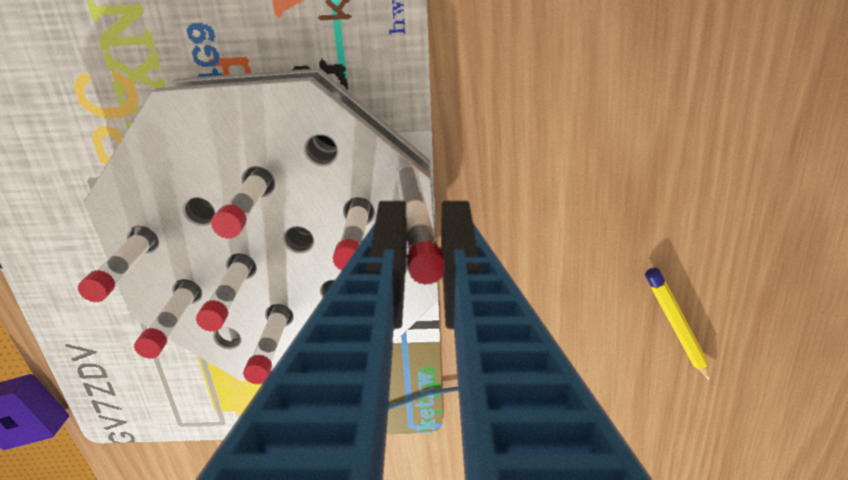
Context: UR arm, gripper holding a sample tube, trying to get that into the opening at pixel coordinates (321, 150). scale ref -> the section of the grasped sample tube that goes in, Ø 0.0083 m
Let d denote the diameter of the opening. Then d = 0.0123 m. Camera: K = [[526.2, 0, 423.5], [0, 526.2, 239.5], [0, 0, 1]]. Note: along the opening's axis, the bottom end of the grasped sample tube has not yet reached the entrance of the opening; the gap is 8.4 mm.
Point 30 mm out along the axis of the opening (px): (306, 178)
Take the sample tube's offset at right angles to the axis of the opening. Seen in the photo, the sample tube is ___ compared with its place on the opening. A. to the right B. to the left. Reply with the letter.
A
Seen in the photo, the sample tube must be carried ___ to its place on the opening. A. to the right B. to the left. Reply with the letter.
B
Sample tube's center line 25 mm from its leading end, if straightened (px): (404, 199)
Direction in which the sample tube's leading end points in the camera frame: [-0.11, -0.47, 0.88]
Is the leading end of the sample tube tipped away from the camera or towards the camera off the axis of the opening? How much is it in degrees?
2° away
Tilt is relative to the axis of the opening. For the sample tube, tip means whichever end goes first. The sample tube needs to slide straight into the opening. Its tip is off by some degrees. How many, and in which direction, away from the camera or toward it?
2 degrees, away from the camera.
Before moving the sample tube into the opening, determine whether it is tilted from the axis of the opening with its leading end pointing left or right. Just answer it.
Left
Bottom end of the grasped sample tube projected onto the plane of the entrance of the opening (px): (407, 166)
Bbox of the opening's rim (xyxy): [305, 135, 336, 164]
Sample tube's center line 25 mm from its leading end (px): (412, 199)
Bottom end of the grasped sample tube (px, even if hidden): (406, 173)
